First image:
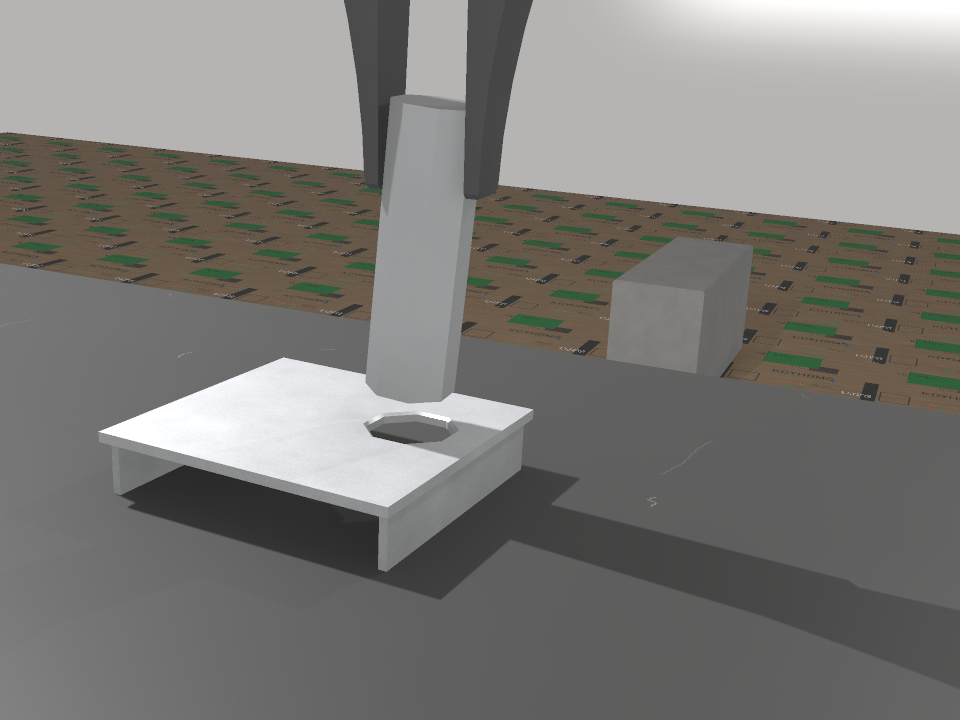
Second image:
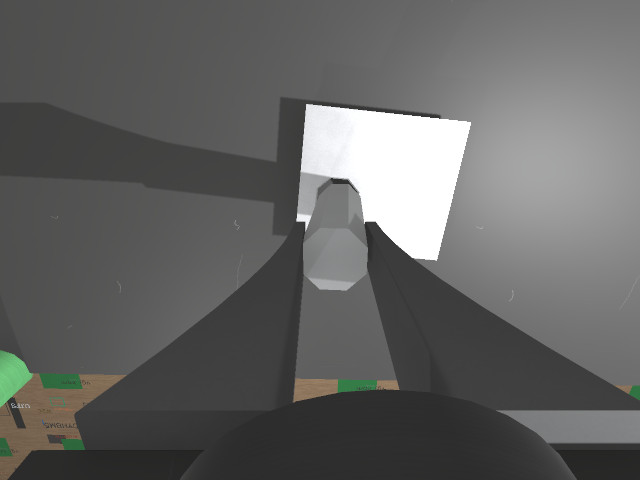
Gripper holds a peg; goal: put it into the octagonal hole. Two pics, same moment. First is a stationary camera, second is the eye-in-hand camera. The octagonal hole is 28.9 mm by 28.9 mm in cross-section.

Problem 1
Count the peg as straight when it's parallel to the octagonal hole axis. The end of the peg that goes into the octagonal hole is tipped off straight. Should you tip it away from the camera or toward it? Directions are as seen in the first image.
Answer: toward
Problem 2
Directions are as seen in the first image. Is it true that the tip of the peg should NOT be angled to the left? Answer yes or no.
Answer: yes
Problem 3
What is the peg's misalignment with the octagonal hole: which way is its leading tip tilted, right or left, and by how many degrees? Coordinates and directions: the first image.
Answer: Left, 4 degrees
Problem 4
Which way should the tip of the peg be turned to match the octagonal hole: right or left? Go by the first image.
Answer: Right
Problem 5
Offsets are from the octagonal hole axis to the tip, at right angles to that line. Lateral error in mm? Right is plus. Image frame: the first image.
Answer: -0.9 mm
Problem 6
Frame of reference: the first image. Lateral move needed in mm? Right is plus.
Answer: 0.9 mm
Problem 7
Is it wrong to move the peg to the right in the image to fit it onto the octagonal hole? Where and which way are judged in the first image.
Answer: No
